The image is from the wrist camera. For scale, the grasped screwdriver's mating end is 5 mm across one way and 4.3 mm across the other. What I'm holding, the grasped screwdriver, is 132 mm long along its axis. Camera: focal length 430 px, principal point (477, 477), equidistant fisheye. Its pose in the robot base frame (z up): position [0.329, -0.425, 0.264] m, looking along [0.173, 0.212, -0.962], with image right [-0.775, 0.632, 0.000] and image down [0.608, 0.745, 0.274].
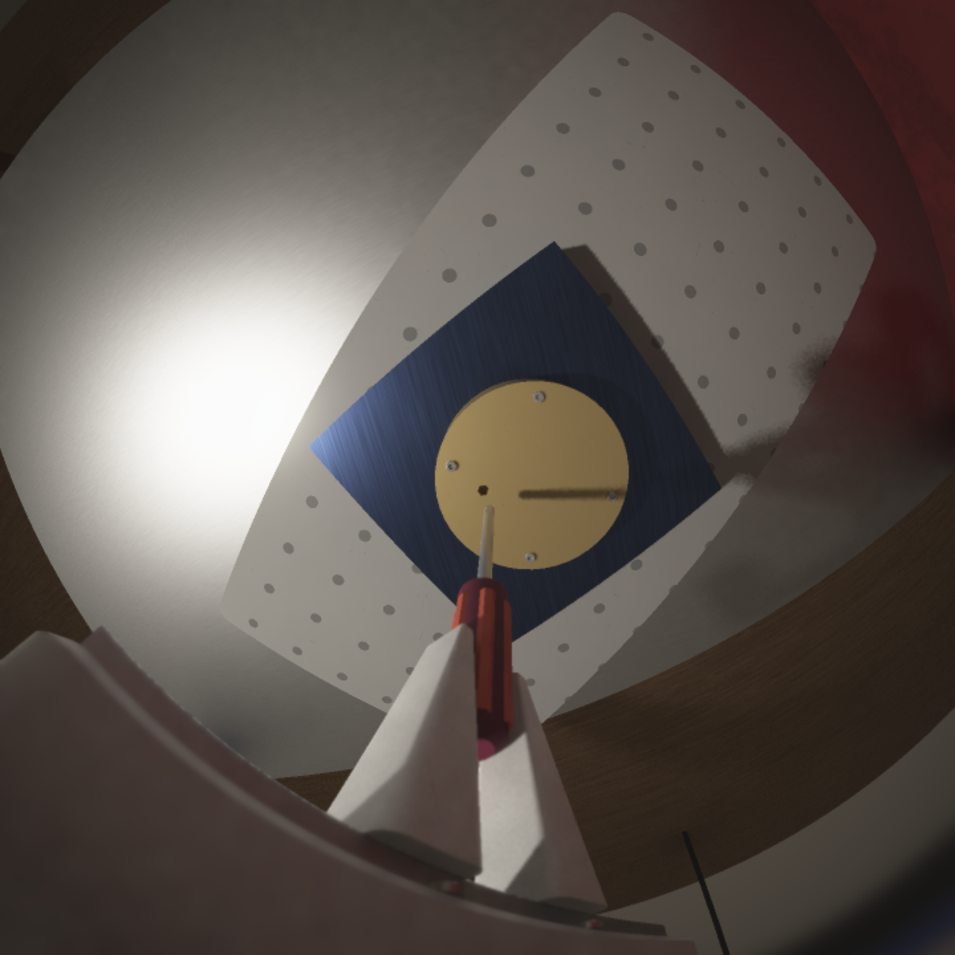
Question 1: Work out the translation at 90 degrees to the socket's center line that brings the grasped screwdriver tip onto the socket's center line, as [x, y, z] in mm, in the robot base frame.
[-0.1, -4.0, 0.0]
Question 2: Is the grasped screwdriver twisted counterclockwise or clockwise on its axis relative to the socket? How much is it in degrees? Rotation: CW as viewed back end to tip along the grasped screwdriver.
Can't tell exactly from this view: somewhere between 7° clockwise and 27° counterclockwise. I'd look again from closer, or from another side.
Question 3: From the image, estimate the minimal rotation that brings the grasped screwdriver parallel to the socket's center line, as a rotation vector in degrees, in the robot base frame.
[0, -4, 0]
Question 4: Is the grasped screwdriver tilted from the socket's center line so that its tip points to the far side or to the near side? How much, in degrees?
2° to the near side
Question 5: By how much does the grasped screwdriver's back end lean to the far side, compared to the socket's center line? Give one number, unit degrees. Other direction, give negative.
+2
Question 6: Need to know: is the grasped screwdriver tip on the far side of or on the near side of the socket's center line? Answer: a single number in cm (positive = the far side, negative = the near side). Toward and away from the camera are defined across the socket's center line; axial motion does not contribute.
+0.3
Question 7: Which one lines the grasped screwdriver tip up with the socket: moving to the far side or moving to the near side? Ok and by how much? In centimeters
0.3 cm to the near side
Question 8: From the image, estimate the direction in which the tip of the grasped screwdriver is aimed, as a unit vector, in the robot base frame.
[-0.07, 0.00, -1.00]
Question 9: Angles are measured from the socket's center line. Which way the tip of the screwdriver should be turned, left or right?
It should be turned to the left.
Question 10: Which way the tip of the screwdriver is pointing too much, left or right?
It points too much to the right.
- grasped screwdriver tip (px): (489, 508)
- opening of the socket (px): (483, 490)
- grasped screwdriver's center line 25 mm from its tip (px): (487, 531)
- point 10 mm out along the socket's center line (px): (484, 496)
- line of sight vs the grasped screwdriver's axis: 23°
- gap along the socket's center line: 1.9 cm
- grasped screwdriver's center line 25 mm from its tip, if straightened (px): (491, 529)
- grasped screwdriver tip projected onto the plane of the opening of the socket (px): (488, 496)
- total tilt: 4°
